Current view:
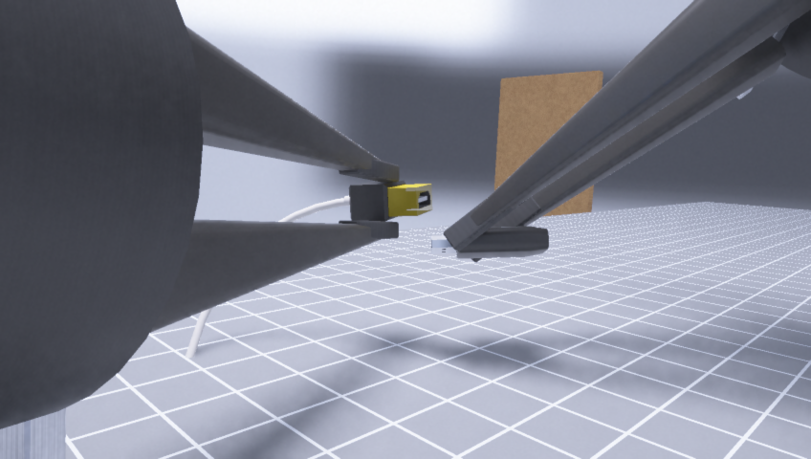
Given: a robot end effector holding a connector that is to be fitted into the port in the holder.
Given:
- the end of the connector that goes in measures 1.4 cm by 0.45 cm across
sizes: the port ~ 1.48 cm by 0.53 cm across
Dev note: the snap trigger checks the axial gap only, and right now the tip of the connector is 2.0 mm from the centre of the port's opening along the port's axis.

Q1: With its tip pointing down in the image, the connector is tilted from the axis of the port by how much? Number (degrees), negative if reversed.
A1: 1
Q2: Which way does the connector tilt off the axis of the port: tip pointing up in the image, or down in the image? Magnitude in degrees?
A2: 1° down
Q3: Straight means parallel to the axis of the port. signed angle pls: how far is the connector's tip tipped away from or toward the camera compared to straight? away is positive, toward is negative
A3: -16°
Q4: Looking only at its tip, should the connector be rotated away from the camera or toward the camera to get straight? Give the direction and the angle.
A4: Away from the camera, 16°
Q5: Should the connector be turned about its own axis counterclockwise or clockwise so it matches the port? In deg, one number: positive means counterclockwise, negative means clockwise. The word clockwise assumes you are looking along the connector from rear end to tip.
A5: 19
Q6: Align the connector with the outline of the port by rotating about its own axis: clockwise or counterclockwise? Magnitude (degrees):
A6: 19° counterclockwise
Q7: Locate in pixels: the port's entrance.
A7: [424, 199]
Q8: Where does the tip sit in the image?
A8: [431, 244]
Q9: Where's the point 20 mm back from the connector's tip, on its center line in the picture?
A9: [489, 243]
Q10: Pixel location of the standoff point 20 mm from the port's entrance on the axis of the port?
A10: [481, 198]
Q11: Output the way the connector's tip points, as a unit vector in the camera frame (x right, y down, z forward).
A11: [-1.00, 0.03, 0.06]
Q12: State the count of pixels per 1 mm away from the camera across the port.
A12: 0.8
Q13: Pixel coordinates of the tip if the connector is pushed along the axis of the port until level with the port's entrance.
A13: [425, 244]
